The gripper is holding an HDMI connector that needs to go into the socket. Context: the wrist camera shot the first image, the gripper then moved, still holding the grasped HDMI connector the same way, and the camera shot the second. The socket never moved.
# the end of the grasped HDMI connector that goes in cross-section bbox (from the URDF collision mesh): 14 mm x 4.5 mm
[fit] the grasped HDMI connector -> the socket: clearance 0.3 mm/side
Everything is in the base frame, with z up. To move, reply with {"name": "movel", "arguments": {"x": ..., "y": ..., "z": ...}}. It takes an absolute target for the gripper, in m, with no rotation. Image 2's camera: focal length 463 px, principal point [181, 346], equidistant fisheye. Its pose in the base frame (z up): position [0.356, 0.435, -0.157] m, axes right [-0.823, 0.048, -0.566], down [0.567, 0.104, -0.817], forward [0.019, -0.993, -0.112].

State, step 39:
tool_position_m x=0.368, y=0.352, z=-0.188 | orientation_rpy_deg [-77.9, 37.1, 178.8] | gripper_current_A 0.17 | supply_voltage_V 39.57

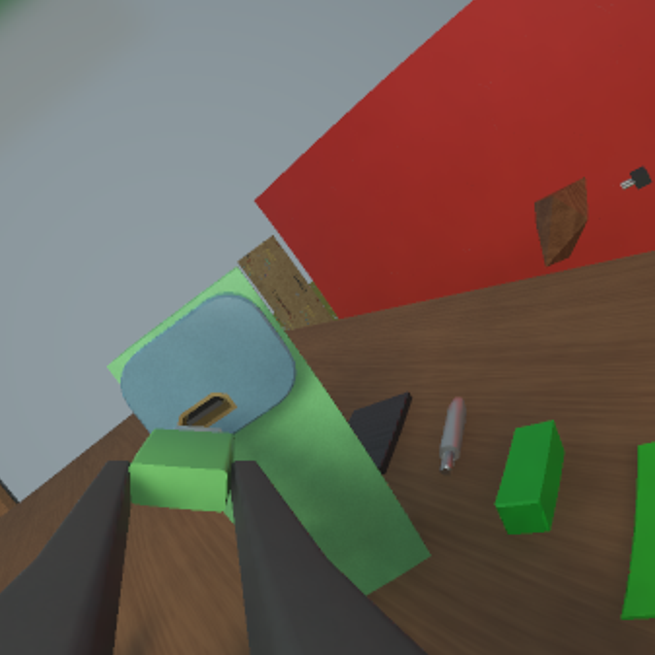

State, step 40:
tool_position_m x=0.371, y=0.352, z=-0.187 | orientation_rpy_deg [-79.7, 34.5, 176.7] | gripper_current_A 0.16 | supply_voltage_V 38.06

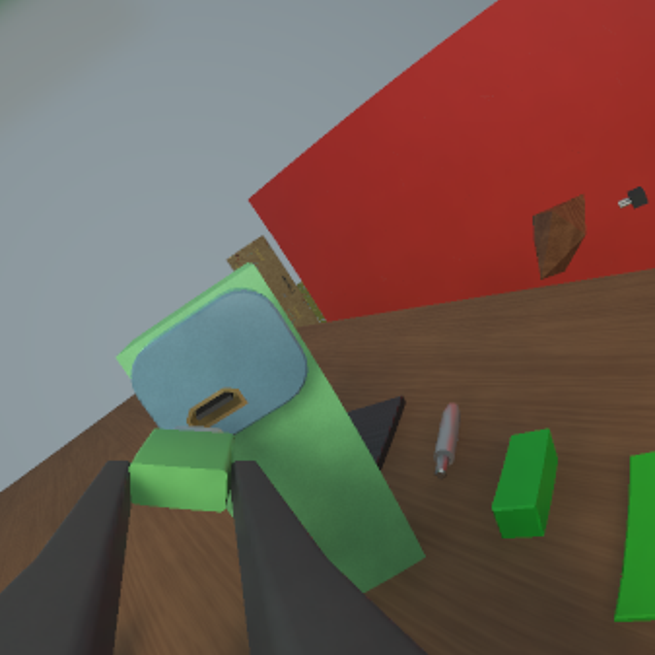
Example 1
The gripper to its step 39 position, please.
{"name": "movel", "arguments": {"x": 0.368, "y": 0.352, "z": -0.188}}
